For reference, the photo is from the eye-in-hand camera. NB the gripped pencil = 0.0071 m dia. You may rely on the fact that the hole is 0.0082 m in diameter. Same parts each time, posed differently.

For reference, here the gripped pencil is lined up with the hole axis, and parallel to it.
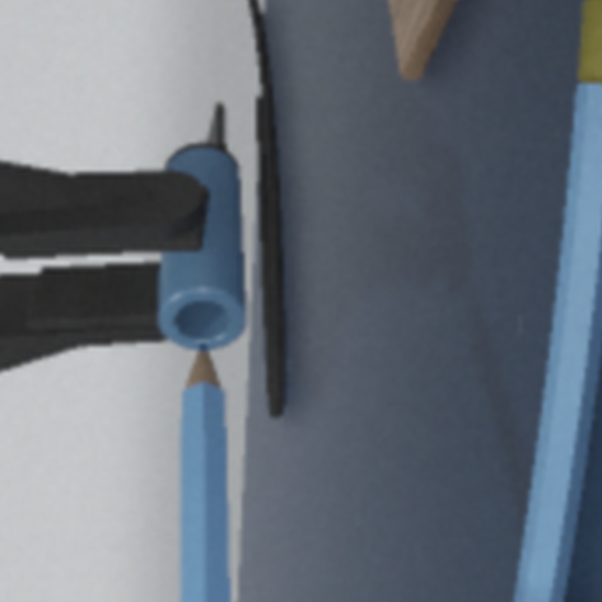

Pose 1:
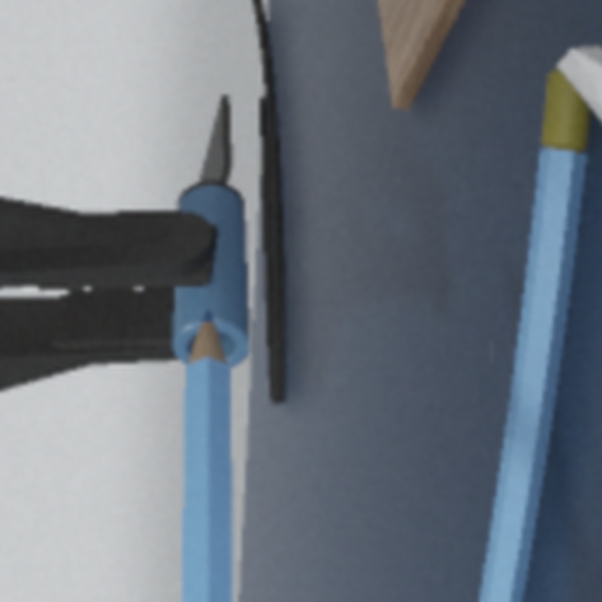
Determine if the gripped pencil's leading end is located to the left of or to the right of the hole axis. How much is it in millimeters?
0.6 mm left

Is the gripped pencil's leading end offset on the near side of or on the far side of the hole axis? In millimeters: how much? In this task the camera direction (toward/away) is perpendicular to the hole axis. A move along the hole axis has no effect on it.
27.9 mm to the near side

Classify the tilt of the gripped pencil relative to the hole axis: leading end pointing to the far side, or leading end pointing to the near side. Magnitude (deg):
3° to the near side
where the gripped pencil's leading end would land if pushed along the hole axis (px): (207, 225)

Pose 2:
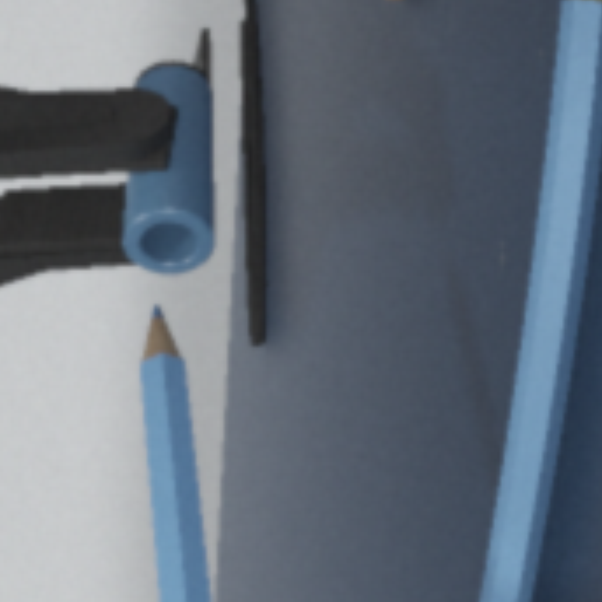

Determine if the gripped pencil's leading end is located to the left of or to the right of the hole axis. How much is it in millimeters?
1.6 mm left

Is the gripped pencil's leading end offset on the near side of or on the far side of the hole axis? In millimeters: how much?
3.6 mm to the far side

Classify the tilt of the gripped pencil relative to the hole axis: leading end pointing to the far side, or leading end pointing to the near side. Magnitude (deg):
3° to the near side
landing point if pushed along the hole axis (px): (157, 262)

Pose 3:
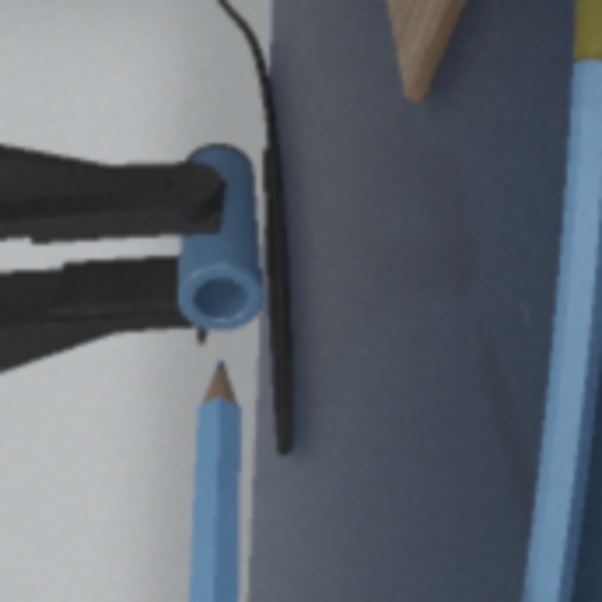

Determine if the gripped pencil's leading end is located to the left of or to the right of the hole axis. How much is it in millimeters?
0.3 mm left

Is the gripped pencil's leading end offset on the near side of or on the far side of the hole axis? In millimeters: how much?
2.7 mm to the far side

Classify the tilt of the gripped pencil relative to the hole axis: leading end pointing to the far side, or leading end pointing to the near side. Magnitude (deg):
2° to the near side
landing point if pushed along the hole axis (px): (219, 313)
